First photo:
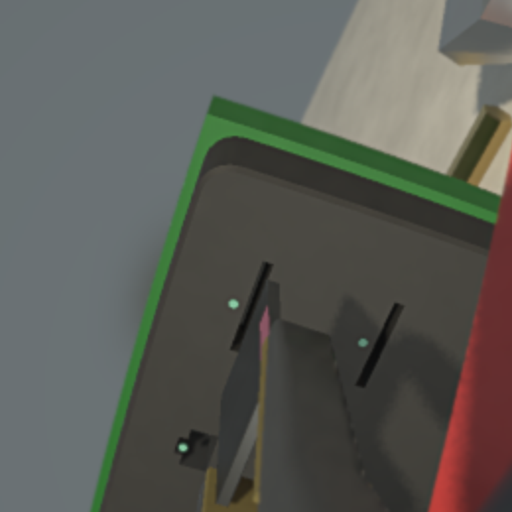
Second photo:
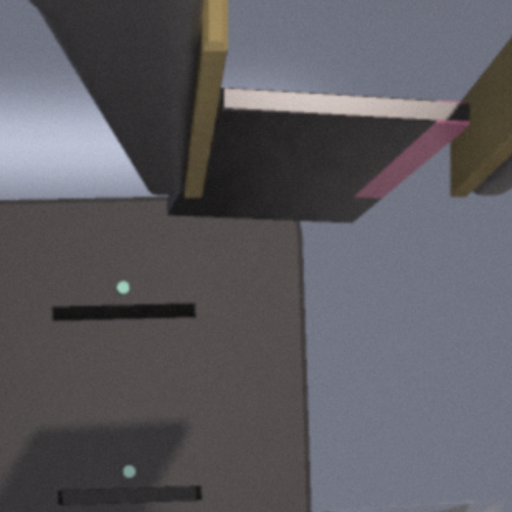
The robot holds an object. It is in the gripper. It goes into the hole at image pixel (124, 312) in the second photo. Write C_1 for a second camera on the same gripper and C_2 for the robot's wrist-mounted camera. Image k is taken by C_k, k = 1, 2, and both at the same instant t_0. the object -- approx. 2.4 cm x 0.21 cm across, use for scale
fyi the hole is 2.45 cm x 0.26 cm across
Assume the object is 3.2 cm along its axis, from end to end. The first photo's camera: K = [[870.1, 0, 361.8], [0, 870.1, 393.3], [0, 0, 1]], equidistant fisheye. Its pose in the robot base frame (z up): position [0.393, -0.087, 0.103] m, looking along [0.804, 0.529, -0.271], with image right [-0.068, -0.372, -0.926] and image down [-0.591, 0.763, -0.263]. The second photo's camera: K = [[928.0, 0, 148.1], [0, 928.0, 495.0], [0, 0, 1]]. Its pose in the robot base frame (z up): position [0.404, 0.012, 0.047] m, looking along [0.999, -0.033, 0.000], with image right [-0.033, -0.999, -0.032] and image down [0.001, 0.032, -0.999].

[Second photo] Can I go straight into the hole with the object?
No. Tilt the object's rear end 6° to the left, pivoting on its leading end. Shift the object 17.0 mm to the left and 4.7 mm toward the bottom of the picture. Then slide it straight in.

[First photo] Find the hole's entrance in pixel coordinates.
[250, 308]

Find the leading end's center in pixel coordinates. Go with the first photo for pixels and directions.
[249, 340]

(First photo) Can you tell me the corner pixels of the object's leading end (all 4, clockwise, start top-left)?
[267, 278], [279, 282], [232, 398], [221, 394]

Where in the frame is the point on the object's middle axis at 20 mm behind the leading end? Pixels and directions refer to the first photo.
[248, 399]

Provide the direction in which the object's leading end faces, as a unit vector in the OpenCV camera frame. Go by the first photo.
[-0.11, -0.51, 0.85]

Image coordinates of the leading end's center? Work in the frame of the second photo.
[260, 211]

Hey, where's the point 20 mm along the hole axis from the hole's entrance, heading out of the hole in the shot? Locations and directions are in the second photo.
[125, 285]

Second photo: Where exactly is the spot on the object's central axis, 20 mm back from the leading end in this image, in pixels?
[309, 153]

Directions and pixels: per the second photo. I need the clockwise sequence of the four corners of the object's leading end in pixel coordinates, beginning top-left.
[166, 199], [351, 207], [351, 223], [166, 216]

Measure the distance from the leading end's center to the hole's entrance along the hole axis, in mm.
40.7

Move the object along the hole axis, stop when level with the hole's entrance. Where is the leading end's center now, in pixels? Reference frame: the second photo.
[223, 285]

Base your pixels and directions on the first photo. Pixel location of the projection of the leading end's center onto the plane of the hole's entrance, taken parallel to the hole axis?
[257, 237]

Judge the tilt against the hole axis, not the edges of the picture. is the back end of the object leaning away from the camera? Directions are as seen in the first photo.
no

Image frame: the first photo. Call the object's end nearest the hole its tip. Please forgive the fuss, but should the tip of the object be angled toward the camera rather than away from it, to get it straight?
Yes
